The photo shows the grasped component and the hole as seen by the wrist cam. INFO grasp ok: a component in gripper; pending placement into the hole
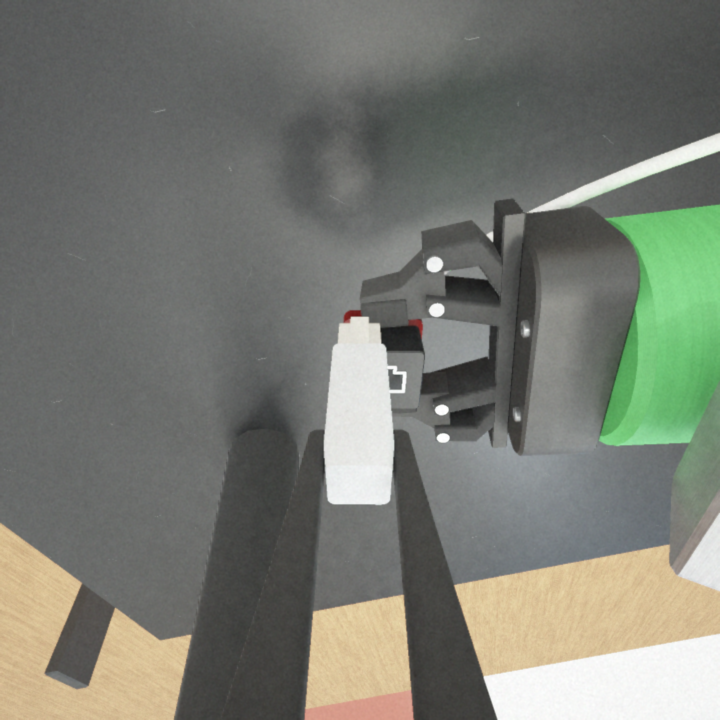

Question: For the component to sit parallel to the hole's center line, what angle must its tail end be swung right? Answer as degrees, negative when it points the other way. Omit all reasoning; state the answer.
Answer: 0.2
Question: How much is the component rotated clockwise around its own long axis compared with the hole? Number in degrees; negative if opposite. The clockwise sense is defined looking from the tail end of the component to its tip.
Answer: 0.0
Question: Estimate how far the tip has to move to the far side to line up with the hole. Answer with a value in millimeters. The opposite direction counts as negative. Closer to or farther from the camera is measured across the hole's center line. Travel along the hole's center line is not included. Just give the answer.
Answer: 22.0
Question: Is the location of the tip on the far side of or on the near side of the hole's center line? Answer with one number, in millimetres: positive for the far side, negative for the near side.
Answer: -22.0
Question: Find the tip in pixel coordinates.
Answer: (359,332)
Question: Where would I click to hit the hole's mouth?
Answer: (384,382)
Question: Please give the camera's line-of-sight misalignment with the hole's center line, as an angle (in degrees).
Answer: 39.3
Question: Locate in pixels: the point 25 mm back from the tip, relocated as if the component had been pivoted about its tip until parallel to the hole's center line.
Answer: (359,387)
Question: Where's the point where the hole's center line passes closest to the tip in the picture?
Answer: (384,388)
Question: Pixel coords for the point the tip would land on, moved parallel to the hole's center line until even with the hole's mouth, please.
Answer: (359,326)
